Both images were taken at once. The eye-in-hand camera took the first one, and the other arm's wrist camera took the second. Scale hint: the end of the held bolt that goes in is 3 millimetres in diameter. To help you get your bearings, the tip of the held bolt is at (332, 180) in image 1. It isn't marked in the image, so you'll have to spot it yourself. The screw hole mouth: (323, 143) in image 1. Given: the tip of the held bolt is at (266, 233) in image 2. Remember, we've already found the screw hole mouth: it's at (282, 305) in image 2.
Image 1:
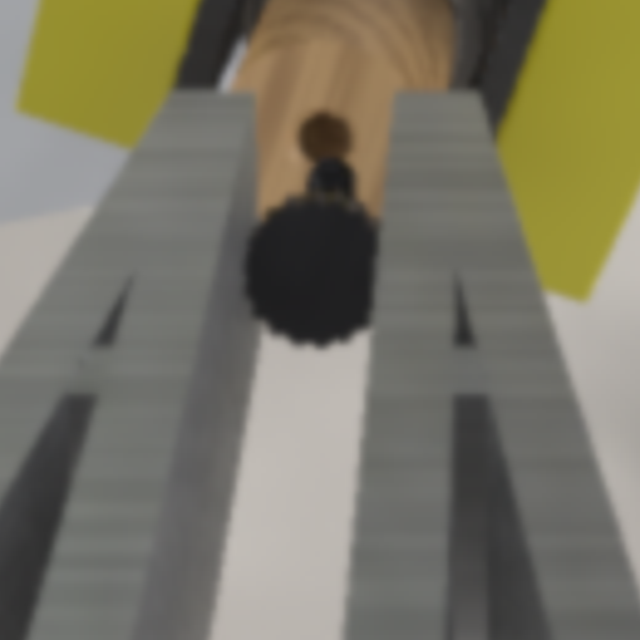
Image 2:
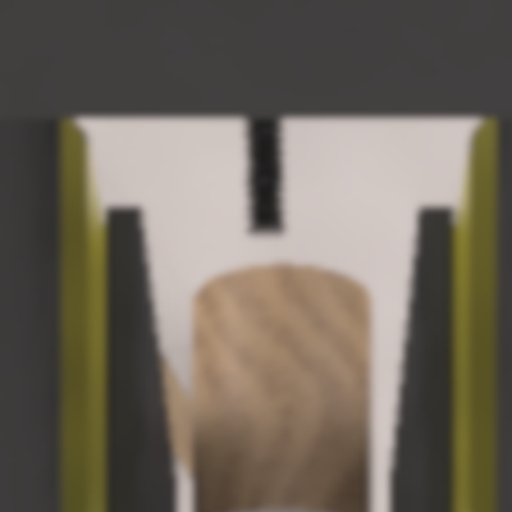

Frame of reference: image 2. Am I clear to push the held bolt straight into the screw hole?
No. Tilt the held bolt's back end 17° to the far side, pivoting on its tip. Shift the held bolt 1.2 mm right. Then slide it straight in.
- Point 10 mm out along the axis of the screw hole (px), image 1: (298, 218)
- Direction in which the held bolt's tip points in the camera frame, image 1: [-0.04, -0.02, 1.00]
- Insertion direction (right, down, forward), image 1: [0.07, -0.28, 0.96]
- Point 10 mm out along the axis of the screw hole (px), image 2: (282, 163)
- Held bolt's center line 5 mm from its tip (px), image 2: (264, 155)
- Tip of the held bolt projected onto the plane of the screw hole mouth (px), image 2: (266, 302)
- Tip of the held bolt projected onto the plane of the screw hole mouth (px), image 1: (343, 145)

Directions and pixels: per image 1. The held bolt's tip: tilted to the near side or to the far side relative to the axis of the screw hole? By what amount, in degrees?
Far side, 17°

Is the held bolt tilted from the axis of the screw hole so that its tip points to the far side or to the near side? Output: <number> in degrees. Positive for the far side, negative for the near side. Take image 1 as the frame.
17
